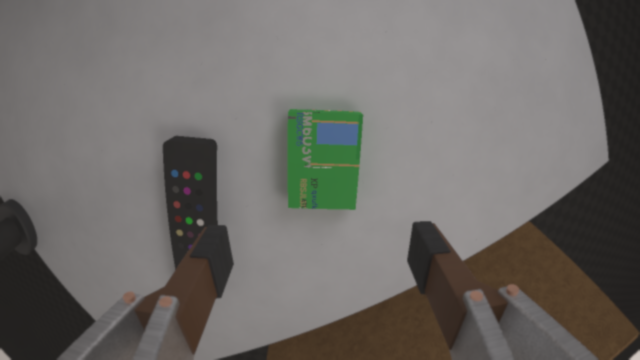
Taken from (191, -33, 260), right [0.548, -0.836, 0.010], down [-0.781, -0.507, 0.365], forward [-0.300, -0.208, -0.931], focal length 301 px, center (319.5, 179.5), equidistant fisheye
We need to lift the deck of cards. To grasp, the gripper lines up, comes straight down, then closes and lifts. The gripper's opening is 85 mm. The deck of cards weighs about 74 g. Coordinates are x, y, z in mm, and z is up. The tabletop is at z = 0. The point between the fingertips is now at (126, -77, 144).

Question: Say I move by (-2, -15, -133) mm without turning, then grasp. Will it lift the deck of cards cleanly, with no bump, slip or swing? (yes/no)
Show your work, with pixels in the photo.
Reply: Open fingertips: (283, 171) and (379, 169)
Their height above the table: 11 mm
Way in: clear.
The fingers overlap it by 7 mm from their tips.
Width at the pads: 61 mm
Once gripped, the pads press on it head-on.
Weight: about 74 g
Center of mass: (323, 160), 9 mm horizontally from the middle of where it's gripped
The pads can hold that.
Answer: yes

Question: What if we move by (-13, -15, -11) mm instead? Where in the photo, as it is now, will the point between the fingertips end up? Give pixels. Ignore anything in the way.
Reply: (330, 263)

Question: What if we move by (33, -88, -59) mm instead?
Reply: (448, 219)
